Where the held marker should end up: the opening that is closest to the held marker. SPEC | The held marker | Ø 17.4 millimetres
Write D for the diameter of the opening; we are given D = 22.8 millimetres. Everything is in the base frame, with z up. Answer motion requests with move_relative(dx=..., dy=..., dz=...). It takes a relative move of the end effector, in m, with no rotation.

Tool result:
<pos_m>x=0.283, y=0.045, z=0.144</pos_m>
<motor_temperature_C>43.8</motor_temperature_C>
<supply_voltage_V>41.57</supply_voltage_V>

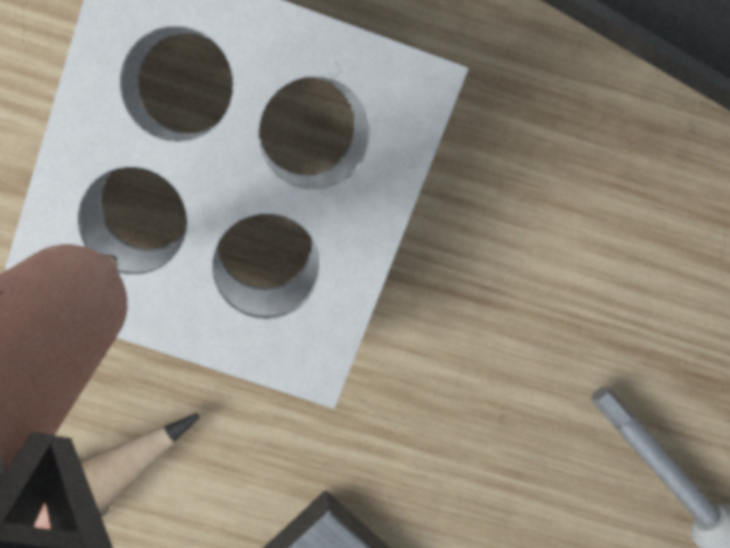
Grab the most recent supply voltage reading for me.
41.57 V
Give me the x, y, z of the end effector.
x=0.283, y=0.045, z=0.144
